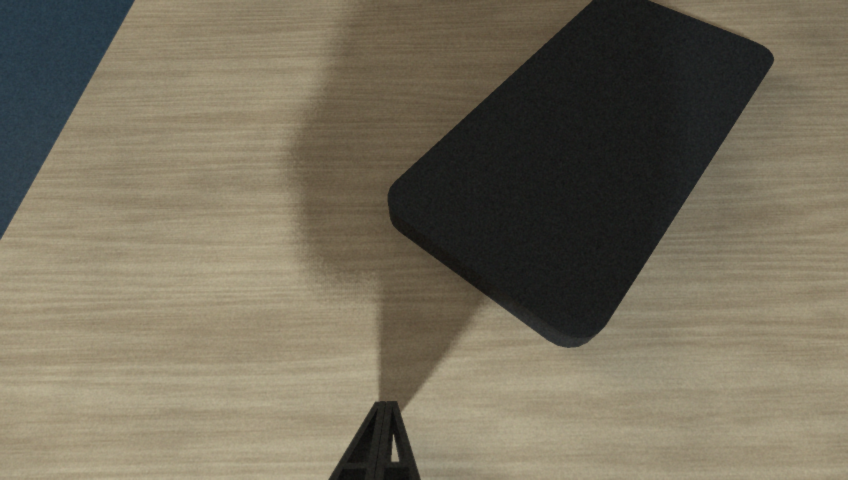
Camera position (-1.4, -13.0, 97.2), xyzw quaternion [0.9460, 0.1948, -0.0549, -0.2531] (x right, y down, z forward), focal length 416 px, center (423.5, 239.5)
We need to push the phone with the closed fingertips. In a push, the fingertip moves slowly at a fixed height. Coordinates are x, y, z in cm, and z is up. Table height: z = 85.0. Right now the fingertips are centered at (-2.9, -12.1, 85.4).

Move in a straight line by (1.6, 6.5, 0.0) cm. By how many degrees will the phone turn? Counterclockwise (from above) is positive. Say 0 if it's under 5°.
0
